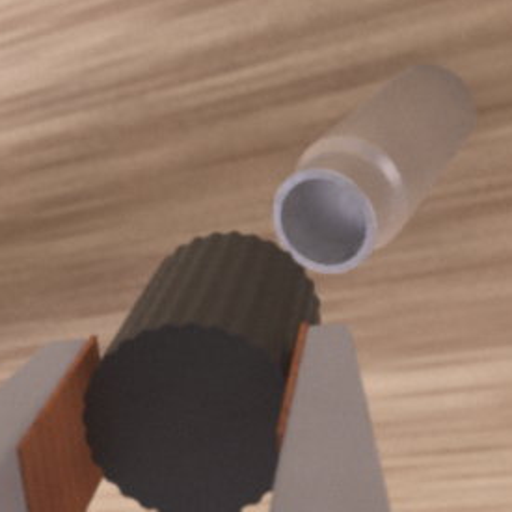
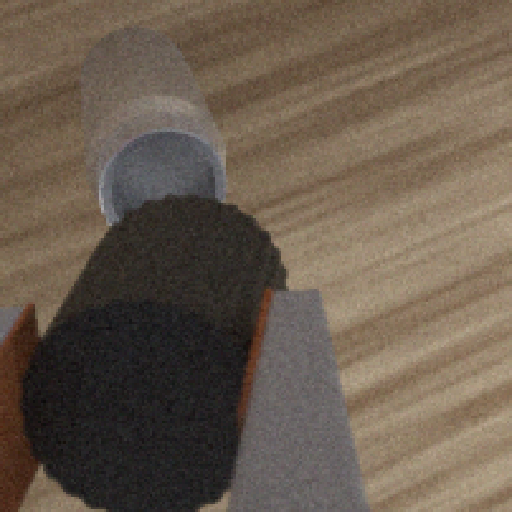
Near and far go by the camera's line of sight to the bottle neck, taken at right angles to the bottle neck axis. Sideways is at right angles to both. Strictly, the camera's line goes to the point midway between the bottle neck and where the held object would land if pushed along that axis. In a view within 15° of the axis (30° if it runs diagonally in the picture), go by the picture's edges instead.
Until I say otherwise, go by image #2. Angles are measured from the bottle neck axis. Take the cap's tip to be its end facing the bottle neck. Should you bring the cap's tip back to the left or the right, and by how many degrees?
The left, 17°
